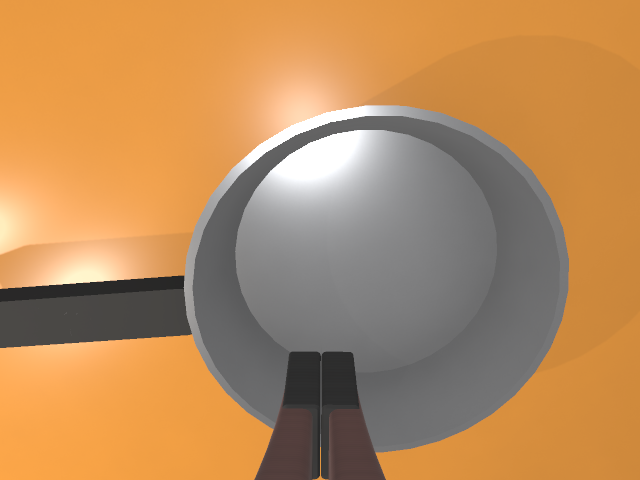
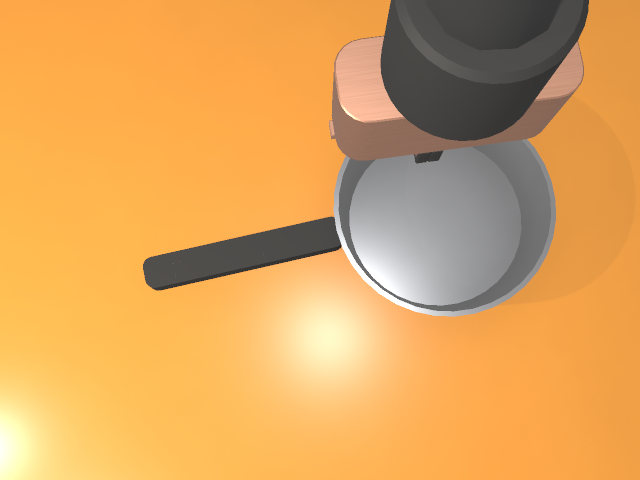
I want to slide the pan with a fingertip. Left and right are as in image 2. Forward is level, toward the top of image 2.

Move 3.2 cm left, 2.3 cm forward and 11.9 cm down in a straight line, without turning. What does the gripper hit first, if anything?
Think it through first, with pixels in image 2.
Path of the gripper's tip: (424, 147) to (360, 170)
Height above the table: 12.4 cm to 0.5 cm
After 9.7 cm, a finger hits the pan at (361, 155).
Answer: The pan
